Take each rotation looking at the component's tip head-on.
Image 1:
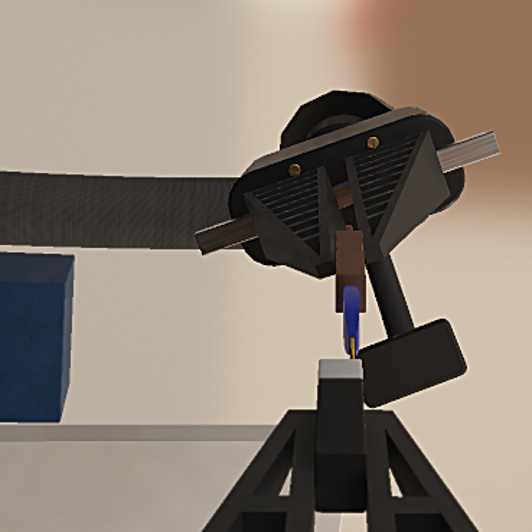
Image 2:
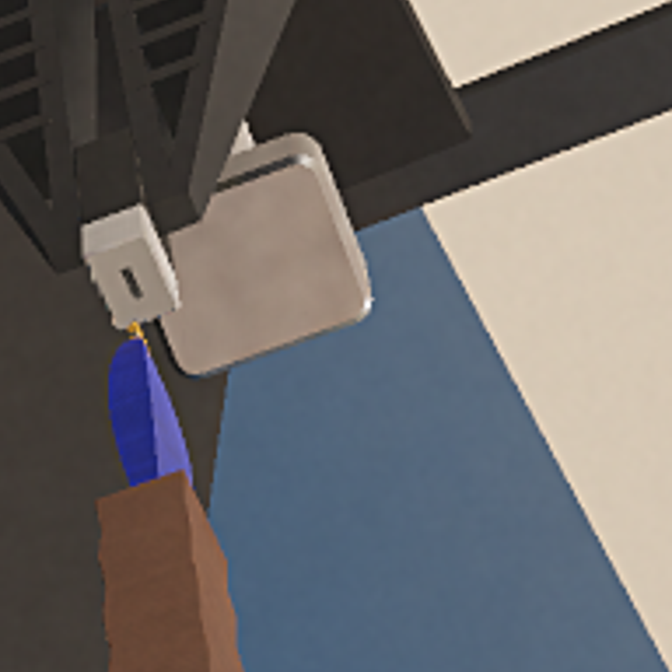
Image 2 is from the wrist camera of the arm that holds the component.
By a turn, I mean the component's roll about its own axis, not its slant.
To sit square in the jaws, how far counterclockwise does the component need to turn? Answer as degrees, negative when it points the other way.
19

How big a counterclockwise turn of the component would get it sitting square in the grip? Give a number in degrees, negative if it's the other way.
19
